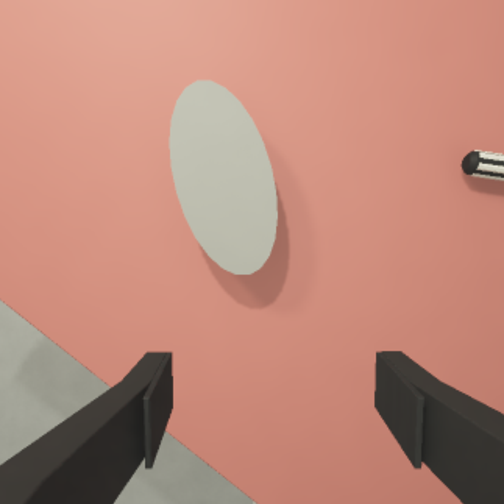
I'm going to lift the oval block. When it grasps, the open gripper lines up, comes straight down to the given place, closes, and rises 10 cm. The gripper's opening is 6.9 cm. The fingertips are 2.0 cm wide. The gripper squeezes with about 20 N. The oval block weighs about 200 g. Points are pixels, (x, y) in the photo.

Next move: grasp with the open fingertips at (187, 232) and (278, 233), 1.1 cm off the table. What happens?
It's held firmly, and lifts cleanly.
